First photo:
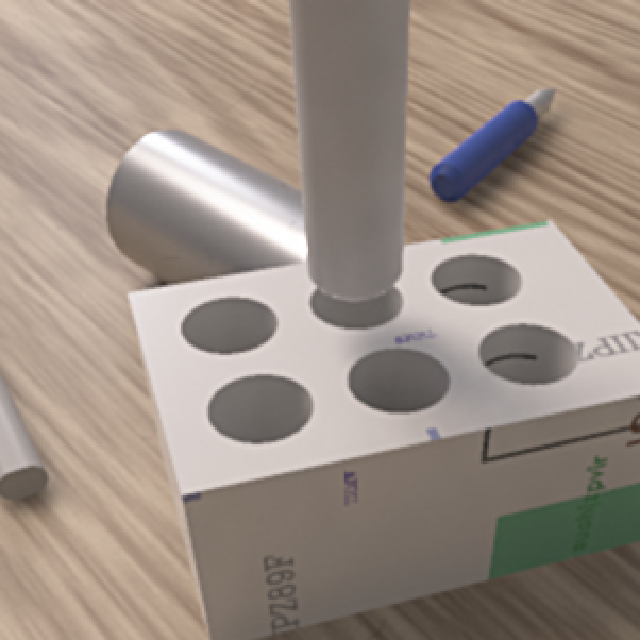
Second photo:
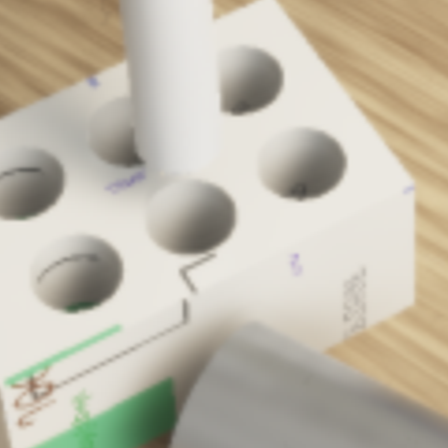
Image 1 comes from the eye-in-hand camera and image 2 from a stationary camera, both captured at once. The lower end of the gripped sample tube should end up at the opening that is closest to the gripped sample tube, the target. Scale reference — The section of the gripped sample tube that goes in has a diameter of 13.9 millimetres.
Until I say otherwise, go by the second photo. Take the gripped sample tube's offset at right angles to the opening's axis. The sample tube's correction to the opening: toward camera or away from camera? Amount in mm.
Toward camera, 7 mm.
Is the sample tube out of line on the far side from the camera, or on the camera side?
On the far side from the camera, 7 mm.
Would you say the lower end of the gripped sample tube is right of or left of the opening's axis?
left
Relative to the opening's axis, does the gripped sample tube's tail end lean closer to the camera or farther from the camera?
farther
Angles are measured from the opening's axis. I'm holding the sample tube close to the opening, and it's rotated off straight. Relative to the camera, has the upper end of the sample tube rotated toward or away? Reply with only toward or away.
away
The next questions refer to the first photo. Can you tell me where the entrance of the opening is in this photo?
(356, 301)
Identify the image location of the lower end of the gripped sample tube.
(355, 272)
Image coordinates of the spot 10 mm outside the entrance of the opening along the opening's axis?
(356, 245)
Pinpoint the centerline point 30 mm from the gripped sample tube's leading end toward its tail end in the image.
(350, 72)
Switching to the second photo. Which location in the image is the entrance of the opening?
(190, 217)
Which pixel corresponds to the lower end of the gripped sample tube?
(179, 145)
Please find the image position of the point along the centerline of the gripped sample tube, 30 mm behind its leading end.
(166, 9)
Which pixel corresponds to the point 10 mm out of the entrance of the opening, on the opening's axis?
(187, 179)
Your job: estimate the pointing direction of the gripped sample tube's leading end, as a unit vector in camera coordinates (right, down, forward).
[0.02, 0.76, 0.64]
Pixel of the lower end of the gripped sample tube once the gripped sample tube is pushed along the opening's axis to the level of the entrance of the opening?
(183, 182)
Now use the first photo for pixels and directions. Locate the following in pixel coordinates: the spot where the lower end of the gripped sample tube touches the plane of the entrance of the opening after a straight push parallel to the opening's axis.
(355, 328)
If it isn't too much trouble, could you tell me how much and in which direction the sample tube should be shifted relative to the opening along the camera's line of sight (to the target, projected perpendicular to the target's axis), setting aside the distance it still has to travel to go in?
7 mm away from the camera
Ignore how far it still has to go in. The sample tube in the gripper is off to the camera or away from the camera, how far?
To the camera, 7 mm.
